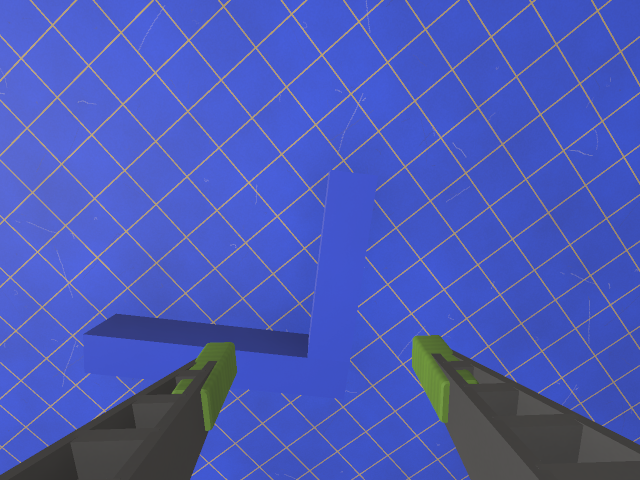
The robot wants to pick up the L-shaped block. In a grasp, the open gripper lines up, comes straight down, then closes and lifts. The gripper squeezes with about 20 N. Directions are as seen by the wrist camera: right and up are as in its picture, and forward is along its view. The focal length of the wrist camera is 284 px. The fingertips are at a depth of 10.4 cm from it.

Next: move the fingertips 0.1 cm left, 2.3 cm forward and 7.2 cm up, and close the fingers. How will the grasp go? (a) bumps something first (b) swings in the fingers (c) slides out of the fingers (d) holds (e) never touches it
d
